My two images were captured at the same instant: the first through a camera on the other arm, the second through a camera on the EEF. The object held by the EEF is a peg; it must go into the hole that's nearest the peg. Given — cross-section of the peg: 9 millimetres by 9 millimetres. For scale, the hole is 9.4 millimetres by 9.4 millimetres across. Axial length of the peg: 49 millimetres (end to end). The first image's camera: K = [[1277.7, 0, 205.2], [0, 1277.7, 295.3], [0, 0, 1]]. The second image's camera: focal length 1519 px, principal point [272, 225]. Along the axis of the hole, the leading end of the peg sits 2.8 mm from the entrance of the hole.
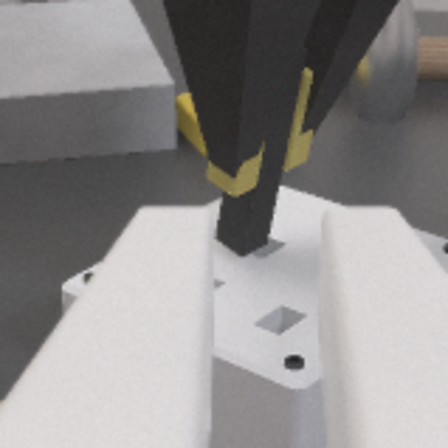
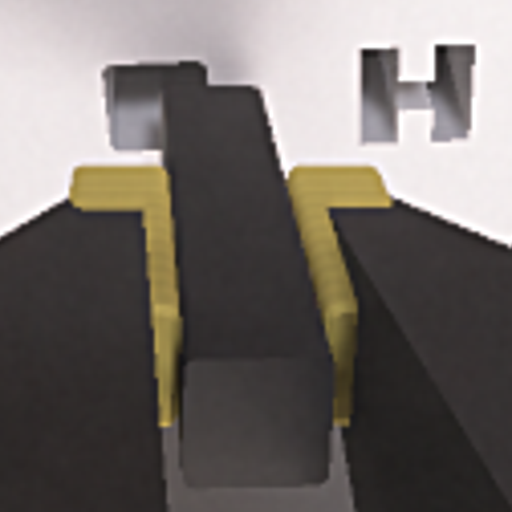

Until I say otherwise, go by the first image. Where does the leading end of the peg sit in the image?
[241, 240]
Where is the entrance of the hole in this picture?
[258, 245]
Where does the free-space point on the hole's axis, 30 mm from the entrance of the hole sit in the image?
[260, 122]
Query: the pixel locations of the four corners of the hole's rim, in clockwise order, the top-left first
[229, 246], [254, 232], [287, 243], [262, 259]
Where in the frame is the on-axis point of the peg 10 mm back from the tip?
[248, 204]
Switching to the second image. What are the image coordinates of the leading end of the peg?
[211, 133]
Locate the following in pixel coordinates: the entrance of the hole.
[157, 107]
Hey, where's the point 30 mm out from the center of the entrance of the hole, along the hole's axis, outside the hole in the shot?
[151, 324]
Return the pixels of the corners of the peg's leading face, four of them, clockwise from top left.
[161, 85], [263, 86], [259, 180], [160, 180]
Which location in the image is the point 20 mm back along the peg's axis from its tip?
[225, 224]
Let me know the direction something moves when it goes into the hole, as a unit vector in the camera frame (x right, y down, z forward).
[-0.04, -0.60, 0.80]
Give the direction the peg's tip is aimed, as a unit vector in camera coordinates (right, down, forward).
[-0.09, -0.41, 0.91]
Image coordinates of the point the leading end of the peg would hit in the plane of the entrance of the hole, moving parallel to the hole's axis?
[210, 116]
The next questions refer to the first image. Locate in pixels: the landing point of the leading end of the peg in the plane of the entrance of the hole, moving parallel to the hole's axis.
[241, 251]
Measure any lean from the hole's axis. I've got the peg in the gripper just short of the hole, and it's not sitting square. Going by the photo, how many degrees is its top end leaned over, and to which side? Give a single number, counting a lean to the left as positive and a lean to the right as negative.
-8°
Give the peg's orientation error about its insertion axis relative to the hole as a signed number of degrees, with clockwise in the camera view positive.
5°
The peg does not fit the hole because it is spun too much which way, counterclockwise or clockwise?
clockwise
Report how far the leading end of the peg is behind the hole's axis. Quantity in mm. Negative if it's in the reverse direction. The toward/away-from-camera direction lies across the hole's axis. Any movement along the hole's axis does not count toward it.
-3
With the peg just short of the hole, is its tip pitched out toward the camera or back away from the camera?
Back away from the camera
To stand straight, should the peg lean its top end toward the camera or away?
away
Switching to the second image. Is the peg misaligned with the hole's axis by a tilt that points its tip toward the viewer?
no
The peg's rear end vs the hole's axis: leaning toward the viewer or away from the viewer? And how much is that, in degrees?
13 deg toward
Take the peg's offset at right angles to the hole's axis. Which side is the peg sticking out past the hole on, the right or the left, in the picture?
right
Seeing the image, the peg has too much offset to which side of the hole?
The right
